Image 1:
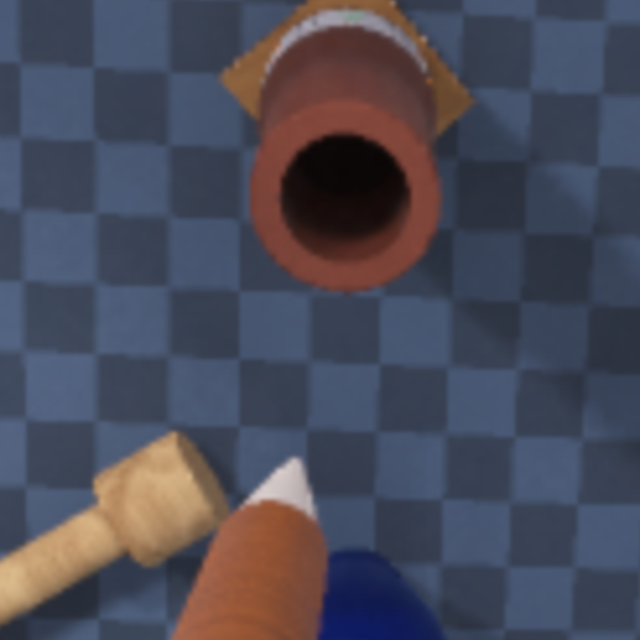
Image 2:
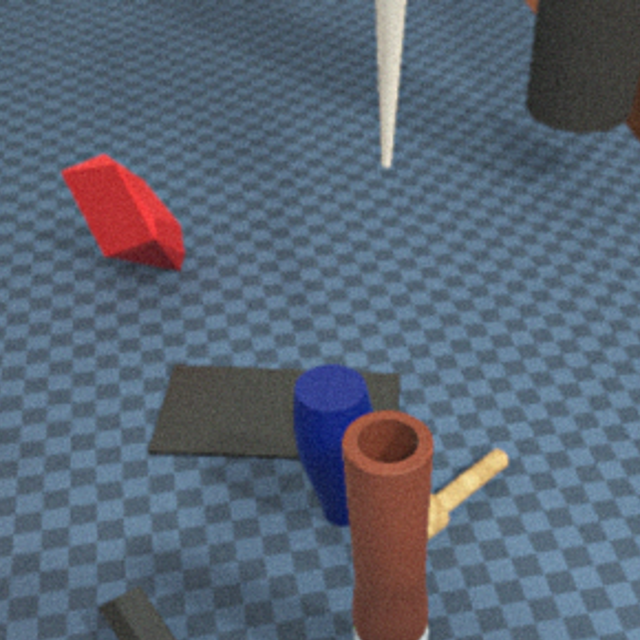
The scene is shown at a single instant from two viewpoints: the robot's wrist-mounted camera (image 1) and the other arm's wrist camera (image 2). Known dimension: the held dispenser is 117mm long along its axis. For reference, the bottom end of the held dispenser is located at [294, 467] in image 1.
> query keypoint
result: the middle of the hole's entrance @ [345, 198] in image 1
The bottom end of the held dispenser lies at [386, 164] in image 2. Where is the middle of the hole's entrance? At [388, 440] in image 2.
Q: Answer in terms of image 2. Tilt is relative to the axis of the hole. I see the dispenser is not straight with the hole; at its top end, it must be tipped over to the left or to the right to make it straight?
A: It must be tipped to the left.
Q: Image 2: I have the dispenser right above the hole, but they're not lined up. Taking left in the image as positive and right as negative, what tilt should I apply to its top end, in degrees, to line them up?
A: 2°
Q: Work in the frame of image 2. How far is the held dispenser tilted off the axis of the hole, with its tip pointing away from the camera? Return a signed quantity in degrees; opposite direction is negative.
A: 7
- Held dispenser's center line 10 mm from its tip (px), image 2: [387, 99]
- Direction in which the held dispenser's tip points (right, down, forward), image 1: [-0.11, -0.18, 0.98]
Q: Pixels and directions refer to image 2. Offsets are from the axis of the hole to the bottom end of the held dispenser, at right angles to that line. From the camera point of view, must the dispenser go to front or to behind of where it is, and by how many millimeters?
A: To front, 17.8 mm
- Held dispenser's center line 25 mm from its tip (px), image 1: [283, 507]
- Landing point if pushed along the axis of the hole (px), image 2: [388, 388]
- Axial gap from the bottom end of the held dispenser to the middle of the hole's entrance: 46.9 mm
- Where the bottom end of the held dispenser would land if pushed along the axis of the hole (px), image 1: [305, 355]
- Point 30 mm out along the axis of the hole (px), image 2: [386, 315]
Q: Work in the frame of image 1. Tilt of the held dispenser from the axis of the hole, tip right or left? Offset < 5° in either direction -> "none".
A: none
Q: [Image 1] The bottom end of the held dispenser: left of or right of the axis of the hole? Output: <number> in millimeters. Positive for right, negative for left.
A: -5.1
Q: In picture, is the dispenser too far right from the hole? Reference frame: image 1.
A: No
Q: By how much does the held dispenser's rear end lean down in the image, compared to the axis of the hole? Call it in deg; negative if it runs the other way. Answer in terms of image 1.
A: -8
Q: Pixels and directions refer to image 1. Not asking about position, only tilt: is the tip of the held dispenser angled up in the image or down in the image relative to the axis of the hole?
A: Down
